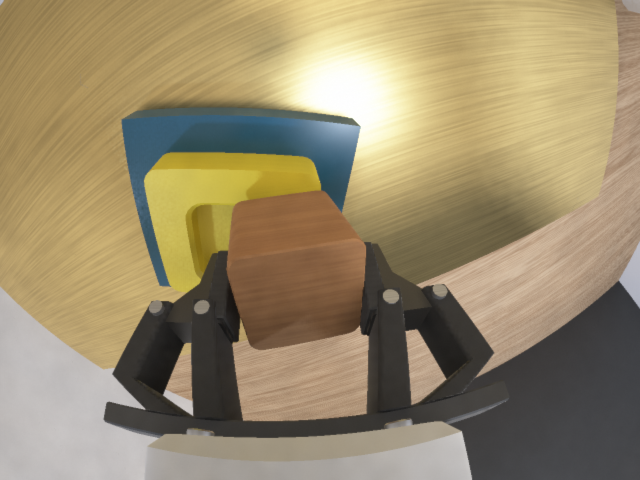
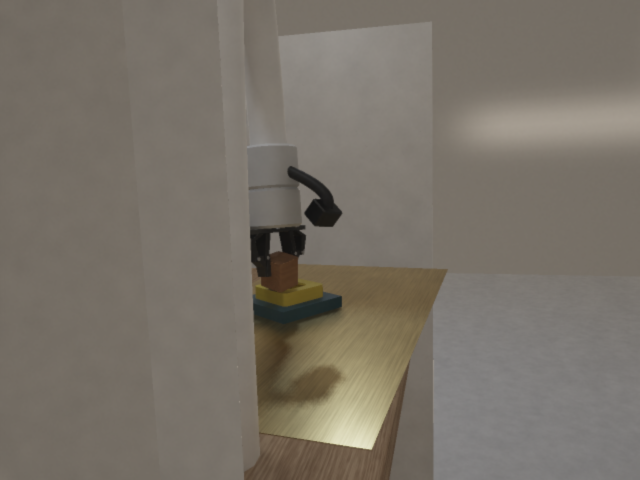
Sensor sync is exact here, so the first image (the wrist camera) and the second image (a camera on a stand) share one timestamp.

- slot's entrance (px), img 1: (240, 249)
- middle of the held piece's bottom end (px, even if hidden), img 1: (285, 238)
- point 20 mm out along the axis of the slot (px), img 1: (237, 284)
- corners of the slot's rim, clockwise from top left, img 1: (188, 207), (292, 210), (285, 282), (200, 280)
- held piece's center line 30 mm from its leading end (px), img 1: (298, 287)
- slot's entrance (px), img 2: (285, 285)
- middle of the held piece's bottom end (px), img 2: (279, 284)
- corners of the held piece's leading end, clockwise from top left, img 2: (259, 285), (278, 277), (298, 284), (280, 292)
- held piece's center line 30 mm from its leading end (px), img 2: (279, 262)
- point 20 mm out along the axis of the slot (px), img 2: (284, 270)
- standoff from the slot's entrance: 5.5 mm
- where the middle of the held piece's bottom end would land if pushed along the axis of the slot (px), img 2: (279, 289)
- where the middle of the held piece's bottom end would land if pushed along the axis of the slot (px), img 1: (284, 229)

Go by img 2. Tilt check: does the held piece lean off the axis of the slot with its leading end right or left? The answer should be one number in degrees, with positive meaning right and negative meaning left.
-2.7

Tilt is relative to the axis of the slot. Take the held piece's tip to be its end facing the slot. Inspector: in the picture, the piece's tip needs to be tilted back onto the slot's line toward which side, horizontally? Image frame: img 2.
Right

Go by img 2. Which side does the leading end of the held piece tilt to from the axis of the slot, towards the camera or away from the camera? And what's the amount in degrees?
away, 10.4°

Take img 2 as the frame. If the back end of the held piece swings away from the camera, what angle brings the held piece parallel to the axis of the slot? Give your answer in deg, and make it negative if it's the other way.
10.4

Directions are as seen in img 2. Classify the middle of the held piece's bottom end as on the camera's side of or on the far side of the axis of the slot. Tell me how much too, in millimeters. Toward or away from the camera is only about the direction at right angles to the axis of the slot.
camera's side, 19.5 mm

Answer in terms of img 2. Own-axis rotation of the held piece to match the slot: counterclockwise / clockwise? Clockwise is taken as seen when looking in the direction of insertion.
clockwise

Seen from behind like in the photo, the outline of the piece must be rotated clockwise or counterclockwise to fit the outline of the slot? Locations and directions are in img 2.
clockwise
